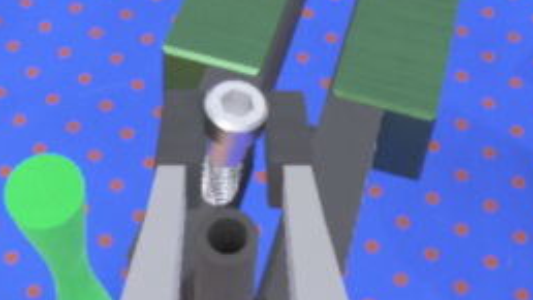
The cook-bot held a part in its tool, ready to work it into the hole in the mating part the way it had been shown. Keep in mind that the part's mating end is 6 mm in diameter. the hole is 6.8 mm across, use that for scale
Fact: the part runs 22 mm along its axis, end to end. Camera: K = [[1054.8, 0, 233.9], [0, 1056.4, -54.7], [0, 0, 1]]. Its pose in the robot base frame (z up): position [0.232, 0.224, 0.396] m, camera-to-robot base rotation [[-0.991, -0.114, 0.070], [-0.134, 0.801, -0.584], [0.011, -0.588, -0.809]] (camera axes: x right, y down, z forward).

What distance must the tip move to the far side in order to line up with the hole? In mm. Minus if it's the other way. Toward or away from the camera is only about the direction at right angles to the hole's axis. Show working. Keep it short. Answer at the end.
Tip at [217, 189], hole at [227, 236]
Gap along the axis ≈ 10.0 mm
Pushed straight in, it lands at [215, 222]
Its miss has a component of 12.5 px to the far side
Scale that way ≈ 5.4 px/mm
Offset = 12.5 / 5.4 = 2.3 mm
Answer: -2.3
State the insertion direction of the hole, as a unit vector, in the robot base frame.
[0.00, 0.17, -0.99]
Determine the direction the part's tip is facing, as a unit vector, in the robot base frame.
[0.11, 0.20, -0.97]
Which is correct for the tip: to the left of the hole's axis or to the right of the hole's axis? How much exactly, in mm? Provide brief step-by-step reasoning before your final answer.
Tip at [217, 189], hole at [227, 236]
Gap along the axis ≈ 10.0 mm
Pushed straight in, it lands at [215, 222]
Its miss has a component of 12.2 px left
Scale that way ≈ 6.05 px/mm
Offset = 12.2 / 6.05 = 2.0 mm
Answer: left, 2.0 mm
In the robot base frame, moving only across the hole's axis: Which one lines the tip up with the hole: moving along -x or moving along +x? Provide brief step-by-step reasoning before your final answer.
Move right ≈ 2.0 mm, along [-1.00, -0.10, -0.02]
Move to the far side ≈ -2.3 mm, along [0.10, -0.98, -0.17]
x: 2.0 × -1.0 + -2.3 × 0.1 = -2.2 mm
Answer: -x
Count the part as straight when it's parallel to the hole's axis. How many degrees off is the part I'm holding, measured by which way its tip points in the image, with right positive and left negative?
-6°
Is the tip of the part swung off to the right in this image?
No.
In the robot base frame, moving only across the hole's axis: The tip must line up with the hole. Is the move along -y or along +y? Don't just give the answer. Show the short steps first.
Move right ≈ 2.0 mm, along [-1.00, -0.10, -0.02]
Move to the far side ≈ -2.3 mm, along [0.10, -0.98, -0.17]
y: 2.0 × -0.1 + -2.3 × -0.98 = 2.1 mm
Answer: +y
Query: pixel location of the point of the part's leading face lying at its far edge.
[218, 174]
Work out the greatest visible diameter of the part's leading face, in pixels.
36 px
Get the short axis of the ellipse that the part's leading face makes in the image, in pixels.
31 px
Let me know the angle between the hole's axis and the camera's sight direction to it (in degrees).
30 degrees
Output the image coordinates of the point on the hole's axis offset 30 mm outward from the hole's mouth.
[233, 127]
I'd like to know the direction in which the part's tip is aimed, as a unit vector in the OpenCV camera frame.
[-0.14, 0.72, 0.68]
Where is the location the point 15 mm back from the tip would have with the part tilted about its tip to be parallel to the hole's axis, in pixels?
[219, 133]
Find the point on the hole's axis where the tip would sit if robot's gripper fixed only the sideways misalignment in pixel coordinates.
[229, 202]
